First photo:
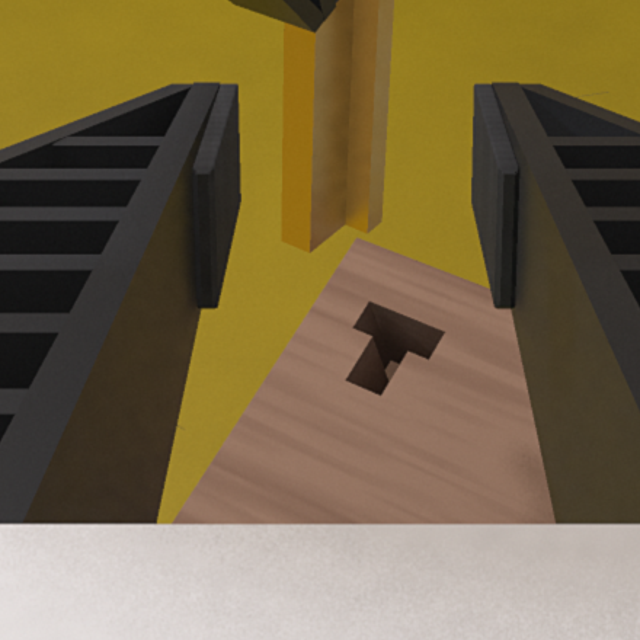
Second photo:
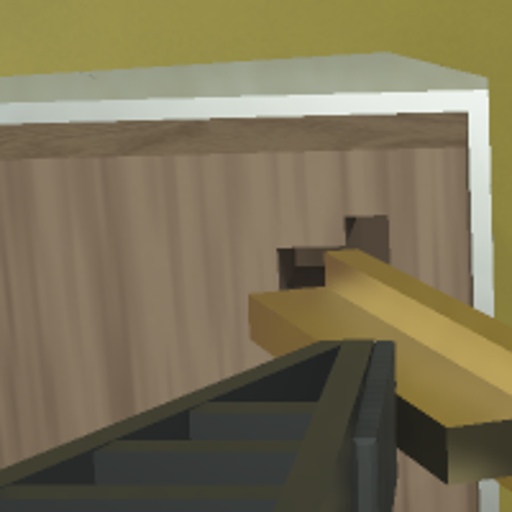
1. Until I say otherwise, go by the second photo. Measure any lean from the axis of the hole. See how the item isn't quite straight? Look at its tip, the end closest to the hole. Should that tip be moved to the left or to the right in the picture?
Right
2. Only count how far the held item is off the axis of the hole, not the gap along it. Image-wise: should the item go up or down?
Down
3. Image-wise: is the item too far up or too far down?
Too far up
